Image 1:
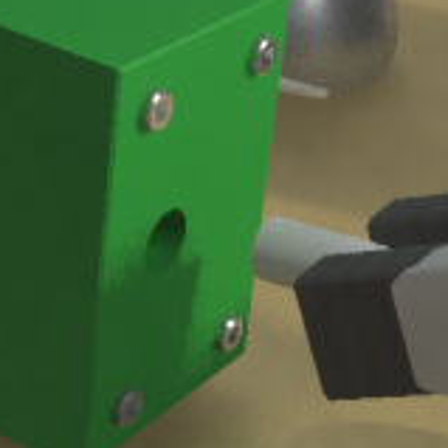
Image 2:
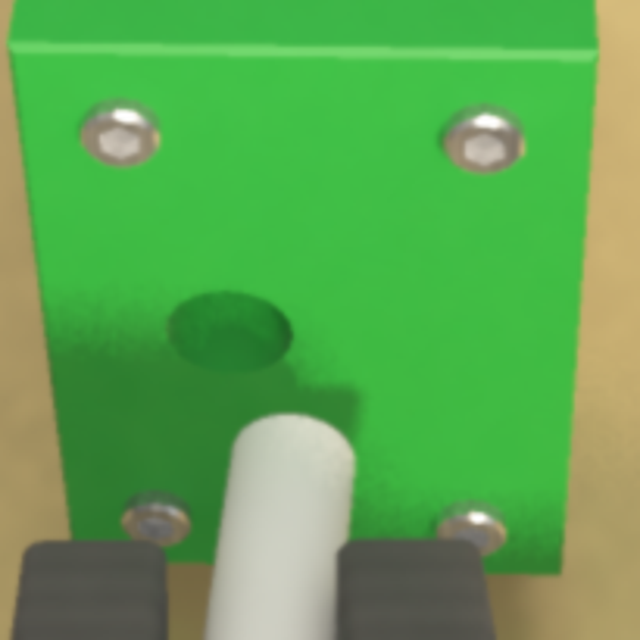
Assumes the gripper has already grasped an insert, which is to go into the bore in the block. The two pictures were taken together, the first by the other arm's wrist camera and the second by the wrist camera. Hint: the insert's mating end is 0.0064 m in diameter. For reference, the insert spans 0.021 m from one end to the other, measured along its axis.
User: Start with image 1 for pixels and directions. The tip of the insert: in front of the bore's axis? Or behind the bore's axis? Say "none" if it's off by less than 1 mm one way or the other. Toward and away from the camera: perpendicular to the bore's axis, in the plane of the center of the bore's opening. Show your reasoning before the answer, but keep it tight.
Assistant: Image 1: tip at (270, 248), bore at (165, 242)
Image 2: tip at (293, 460), bore at (229, 332)
Let g be the gap along the axis, d the offset away from image 1's camera, and s the offset downward in image 1
s ≈ -3.3 mm
In image 1 it looks 9.6 mm out along the axis: 0.88 g + 0.47 d = 9.6
In image 2 it looks 3.8 mm across the axis (right is positive): 0.89 d - 0.47 s = 3.8
Solving: g = 9.6 mm, d = 2.5 mm
Answer: Behind
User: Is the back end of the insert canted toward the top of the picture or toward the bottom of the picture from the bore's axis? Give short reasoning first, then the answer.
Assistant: Tip at (270, 248)
10 mm back along its center line: (357, 273)
If it were straight, that would be at (358, 284)
The difference has a component of 9.3 px toward the top of the picture
At about 10.61 px/mm, that's 9.3 / 10.61 = 0.9 mm
Its back end leans asin(0.9 / 10) = 5° that way, so its tip points toward the bottom of the picture
Answer: Up
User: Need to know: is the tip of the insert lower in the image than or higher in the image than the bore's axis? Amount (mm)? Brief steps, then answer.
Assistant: Tip at (270, 248), bore at (165, 242)
Gap along the axis ≈ 9.5 mm
Pushed straight in, it lands at (189, 215)
Its miss has a component of 33.6 px toward the top of the picture
Scale that way ≈ 10.2 px/mm
Offset = 33.6 / 10.2 = 3.3 mm
Answer: 3.3 mm higher
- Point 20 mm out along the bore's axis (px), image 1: (340, 315)
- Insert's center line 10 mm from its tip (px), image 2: (274, 607)
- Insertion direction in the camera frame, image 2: [0.08, -0.65, 0.75]
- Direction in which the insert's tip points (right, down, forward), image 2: [0.14, -0.54, 0.83]
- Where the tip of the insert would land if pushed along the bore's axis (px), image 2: (300, 317)
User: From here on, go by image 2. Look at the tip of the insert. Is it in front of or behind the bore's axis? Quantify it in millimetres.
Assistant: 1.7 mm in front
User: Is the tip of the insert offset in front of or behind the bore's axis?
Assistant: In front
